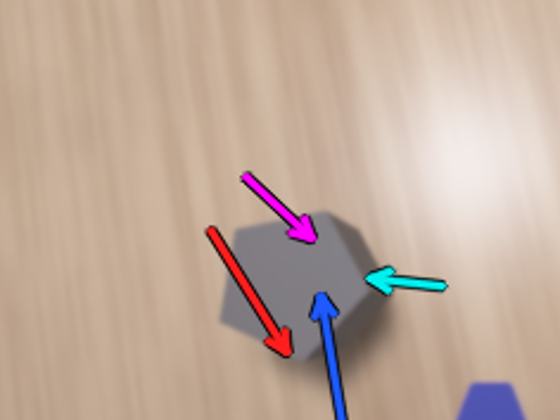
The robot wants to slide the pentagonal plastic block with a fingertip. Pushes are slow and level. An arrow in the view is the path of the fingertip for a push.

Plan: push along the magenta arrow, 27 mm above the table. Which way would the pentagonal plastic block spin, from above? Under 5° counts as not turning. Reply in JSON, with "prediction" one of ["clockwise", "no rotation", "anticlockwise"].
{"prediction": "clockwise"}
